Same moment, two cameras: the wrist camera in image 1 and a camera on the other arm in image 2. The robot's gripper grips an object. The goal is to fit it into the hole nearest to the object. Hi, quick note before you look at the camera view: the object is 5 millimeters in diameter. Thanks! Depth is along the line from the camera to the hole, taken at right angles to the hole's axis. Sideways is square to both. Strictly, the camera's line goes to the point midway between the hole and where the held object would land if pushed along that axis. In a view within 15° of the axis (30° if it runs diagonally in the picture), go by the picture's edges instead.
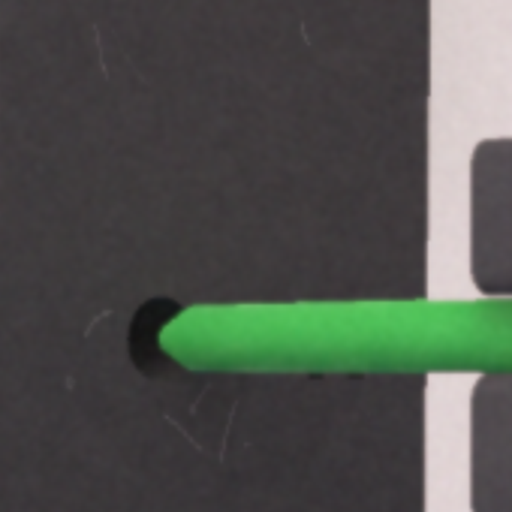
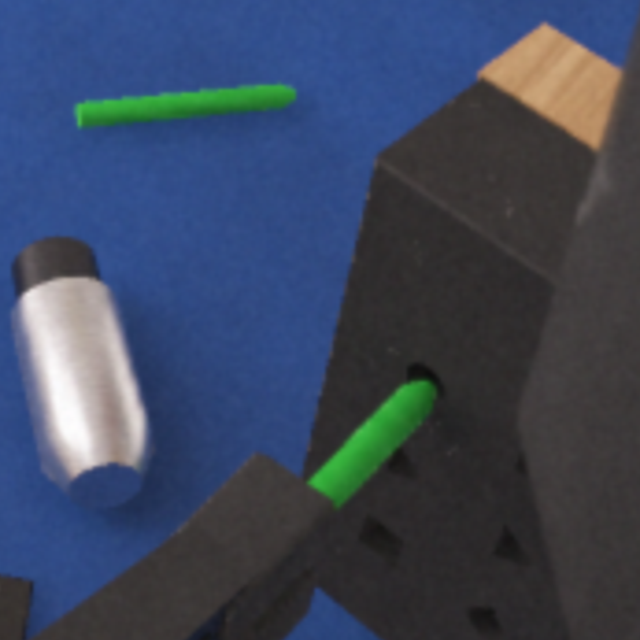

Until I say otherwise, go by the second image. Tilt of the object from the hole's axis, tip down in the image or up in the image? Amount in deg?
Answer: Up, 5 degrees
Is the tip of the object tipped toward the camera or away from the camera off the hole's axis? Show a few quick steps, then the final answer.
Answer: Tip at (428, 387)
20 mm back along its center line: (344, 473)
If it were straight, that would be at (332, 466)
The difference has a component of 3.9 px toward the camera
At about 4.13 px/mm, that's 3.9 / 4.13 = 0.9 mm
Its back end leans asin(0.9 / 20) = 3° that way, so its tip points away from the camera
Answer: Away
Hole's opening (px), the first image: (161, 339)
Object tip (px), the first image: (169, 339)
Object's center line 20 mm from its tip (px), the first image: (369, 337)
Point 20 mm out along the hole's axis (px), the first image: (342, 340)
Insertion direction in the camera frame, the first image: [-0.72, -0.01, 0.70]
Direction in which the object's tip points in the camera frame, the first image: [-0.78, 0.00, 0.62]
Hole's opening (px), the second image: (425, 384)
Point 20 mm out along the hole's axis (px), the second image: (329, 462)
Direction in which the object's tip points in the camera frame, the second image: [0.69, -0.50, 0.52]
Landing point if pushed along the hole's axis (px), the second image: (429, 386)
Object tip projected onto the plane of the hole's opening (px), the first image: (167, 339)
